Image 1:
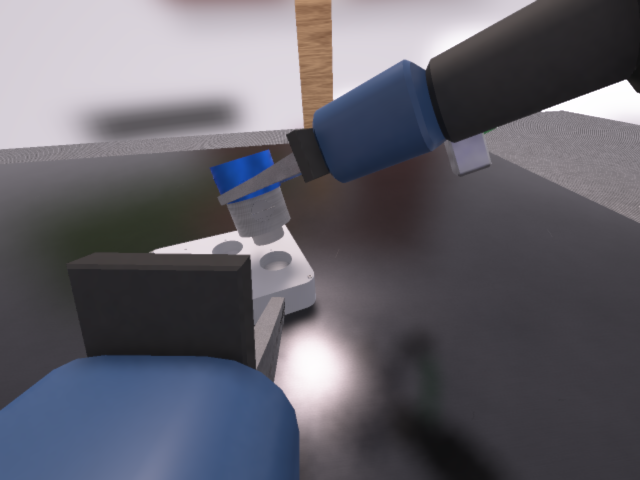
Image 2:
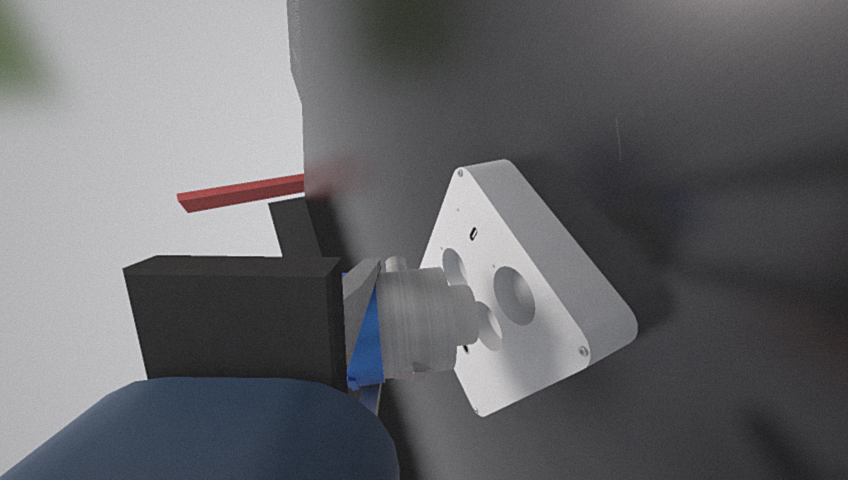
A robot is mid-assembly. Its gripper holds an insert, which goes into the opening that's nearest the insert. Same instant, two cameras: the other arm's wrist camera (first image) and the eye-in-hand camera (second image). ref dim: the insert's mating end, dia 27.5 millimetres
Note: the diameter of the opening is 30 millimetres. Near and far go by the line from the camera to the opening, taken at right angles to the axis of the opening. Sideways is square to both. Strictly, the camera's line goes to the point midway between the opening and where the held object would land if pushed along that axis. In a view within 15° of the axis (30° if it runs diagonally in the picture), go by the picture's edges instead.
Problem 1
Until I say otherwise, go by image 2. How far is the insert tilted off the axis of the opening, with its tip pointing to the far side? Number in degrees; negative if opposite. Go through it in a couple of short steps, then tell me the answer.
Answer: If it were straight, the insert would be seen about 63° from end-on
It's seen about 76° from end-on
Its rear end leans 76 - 63 = 13° to the far side, so its tip points to the near side
Answer: -13
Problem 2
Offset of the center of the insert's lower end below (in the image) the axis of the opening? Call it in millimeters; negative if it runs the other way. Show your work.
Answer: Tip at (470, 313), opening at (512, 295)
Gap along the axis ≈ 23.9 mm
Pushed straight in, it lands at (510, 297)
Its miss has a component of 0.6 px toward the bottom of the picture
Scale that way ≈ 2.11 px/mm
Offset = 0.6 / 2.11 = 0.3 mm
Answer: 0.3
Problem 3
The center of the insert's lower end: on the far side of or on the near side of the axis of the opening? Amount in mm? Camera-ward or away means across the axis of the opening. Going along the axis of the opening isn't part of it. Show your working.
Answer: Image 2: tip at (470, 313), opening at (512, 295)
Image 1: tip at (269, 239), opening at (275, 260)
Let g be the gap along the axis, d the offset away from image 2's camera, and s the offset downward in image 2
s ≈ 0.3 mm
In image 2 it looks 20.9 mm out along the axis: 0.83 g + 0.56 d = 20.9
In image 1 it looks -2.0 mm across the axis (right is positive): -0.99 d - 0.11 s = -2.0
Solving: g = 23.8 mm, d = 2.0 mm
Answer: Far side, 2.0 mm
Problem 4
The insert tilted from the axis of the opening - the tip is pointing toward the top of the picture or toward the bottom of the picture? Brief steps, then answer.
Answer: Tip at (470, 313)
50 mm back along its center line: (361, 326)
If it were straight, that would be at (367, 353)
The difference has a component of 28.9 px toward the top of the picture
At about 2.41 px/mm, that's 28.9 / 2.41 = 12.0 mm
Its rear end leans asin(12.0 / 50) = 14° that way, so its tip points toward the bottom of the picture
Answer: Down
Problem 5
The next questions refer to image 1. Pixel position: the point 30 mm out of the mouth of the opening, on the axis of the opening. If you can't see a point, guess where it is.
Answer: (271, 232)
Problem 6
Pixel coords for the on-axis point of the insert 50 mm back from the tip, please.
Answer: (249, 184)
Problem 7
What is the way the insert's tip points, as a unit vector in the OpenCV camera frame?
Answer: [0.28, 0.90, 0.34]
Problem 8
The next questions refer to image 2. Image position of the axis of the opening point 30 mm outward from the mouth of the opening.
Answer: (460, 316)
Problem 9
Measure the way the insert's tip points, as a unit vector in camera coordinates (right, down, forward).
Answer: [0.99, -0.09, 0.14]
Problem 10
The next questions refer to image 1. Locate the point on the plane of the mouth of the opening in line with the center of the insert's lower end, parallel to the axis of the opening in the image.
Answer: (273, 260)
